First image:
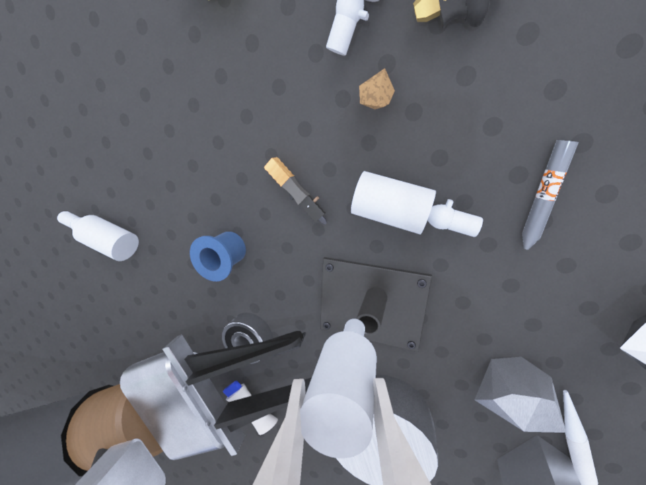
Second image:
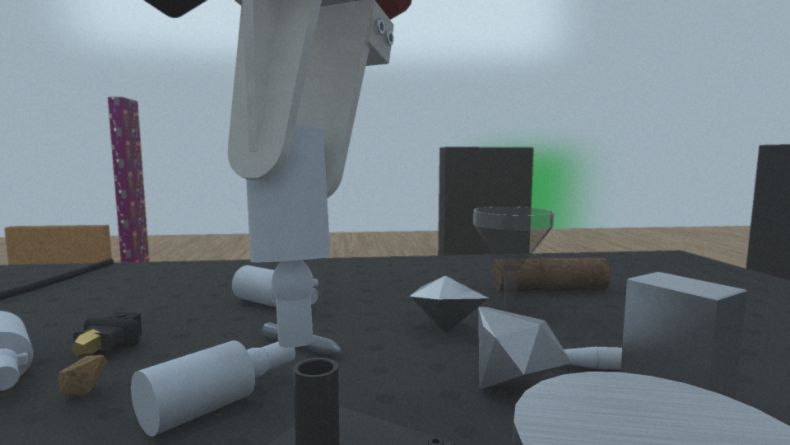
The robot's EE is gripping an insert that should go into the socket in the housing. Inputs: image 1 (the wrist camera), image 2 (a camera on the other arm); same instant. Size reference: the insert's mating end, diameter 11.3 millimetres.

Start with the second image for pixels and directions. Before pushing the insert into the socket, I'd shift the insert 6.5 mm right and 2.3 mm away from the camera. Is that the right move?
Not yet. Swing the insert's back end 9 deg towards the camera, pivoting on its tip. Then make that move, and slide it straight in.
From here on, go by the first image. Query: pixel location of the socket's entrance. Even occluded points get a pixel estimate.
(367, 325)
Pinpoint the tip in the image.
(354, 327)
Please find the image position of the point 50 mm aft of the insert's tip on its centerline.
(342, 386)
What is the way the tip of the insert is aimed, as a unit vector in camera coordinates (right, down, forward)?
[0.20, -0.21, 0.96]
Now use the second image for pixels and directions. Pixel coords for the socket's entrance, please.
(315, 366)
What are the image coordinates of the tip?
(295, 343)
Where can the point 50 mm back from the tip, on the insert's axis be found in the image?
(287, 194)
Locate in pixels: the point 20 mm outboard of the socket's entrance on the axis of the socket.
(314, 310)
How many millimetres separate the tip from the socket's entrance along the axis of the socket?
9.8 mm
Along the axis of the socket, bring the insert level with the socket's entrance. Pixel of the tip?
(296, 371)
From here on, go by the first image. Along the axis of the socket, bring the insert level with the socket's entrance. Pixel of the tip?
(358, 318)
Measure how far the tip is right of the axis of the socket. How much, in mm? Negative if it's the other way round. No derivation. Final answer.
-6.5
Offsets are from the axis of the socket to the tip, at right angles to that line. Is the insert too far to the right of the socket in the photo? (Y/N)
N
